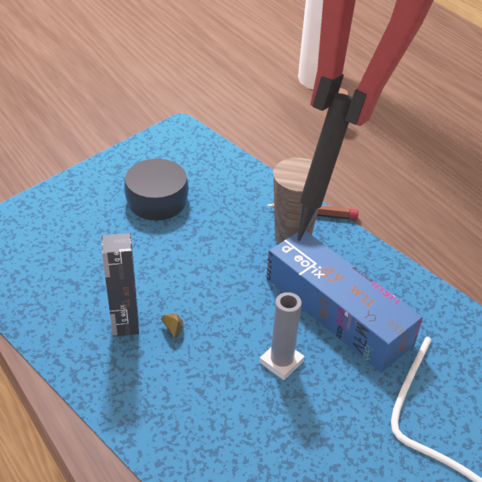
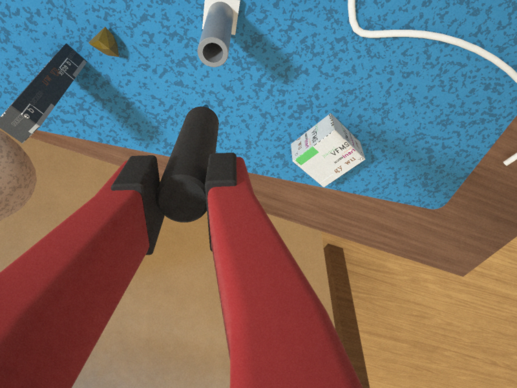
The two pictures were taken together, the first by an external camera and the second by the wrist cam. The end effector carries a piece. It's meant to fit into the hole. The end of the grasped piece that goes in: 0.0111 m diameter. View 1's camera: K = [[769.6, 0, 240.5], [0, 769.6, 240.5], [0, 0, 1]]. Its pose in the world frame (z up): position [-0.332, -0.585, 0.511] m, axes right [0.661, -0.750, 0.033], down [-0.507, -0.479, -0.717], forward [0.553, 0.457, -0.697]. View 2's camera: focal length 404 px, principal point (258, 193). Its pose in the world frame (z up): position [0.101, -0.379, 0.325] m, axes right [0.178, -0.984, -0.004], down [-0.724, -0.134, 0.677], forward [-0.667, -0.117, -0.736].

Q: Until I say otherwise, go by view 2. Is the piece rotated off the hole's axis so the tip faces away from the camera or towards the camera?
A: Away
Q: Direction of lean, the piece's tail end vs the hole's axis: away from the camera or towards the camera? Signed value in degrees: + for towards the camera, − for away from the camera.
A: +17
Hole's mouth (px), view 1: (288, 301)
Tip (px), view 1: (298, 240)
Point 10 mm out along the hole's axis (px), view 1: (289, 292)
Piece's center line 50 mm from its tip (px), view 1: (318, 177)
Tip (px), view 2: (206, 106)
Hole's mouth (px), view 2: (212, 52)
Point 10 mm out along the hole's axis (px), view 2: (211, 59)
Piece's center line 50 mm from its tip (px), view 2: (198, 136)
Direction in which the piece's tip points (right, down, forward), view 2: [-0.05, -0.44, 0.90]
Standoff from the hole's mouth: 6.6 cm
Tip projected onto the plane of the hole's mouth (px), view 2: (216, 52)
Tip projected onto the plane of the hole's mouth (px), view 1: (291, 303)
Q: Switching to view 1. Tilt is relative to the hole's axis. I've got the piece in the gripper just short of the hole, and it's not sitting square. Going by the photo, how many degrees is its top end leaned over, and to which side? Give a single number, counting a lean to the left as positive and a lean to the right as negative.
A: -10°
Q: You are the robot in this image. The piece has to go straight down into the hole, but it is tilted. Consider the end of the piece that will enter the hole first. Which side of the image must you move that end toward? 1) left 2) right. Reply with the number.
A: 2
